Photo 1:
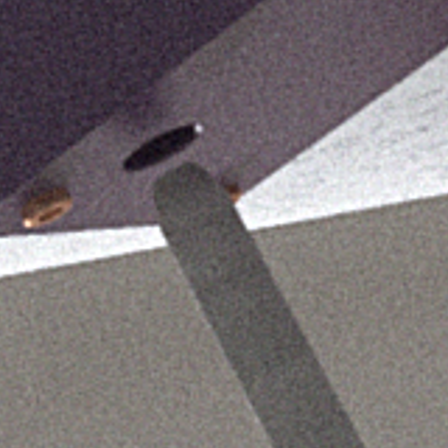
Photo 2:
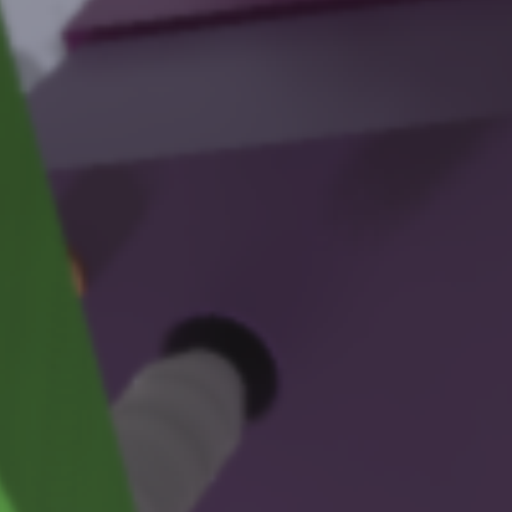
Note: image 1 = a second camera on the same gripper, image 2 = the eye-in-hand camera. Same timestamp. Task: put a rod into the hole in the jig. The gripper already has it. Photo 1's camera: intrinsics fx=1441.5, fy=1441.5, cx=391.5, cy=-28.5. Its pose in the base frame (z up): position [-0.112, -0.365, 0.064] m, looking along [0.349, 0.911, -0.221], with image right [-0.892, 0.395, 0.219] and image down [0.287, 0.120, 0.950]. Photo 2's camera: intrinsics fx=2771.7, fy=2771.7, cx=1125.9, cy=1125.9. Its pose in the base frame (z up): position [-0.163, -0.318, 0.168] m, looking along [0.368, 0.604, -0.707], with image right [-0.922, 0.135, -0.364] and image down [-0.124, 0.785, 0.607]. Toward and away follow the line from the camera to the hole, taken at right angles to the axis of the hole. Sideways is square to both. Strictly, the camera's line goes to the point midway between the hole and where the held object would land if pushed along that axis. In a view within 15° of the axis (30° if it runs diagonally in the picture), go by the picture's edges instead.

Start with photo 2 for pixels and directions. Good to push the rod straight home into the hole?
Yes. It's lined up and straight, so guide it straight in.
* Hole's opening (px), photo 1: [161, 148]
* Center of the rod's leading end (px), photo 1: [174, 175]
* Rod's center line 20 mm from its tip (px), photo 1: [291, 396]
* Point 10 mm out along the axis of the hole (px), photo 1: [217, 254]
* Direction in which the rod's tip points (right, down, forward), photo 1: [-0.50, -0.81, 0.32]
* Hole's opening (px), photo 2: [220, 370]
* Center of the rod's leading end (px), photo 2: [206, 386]
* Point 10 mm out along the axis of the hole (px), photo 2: [166, 443]
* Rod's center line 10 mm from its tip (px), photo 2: [149, 460]
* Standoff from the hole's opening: 3 mm
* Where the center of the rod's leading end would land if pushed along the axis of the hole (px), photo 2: [219, 368]
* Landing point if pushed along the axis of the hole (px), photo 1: [160, 148]
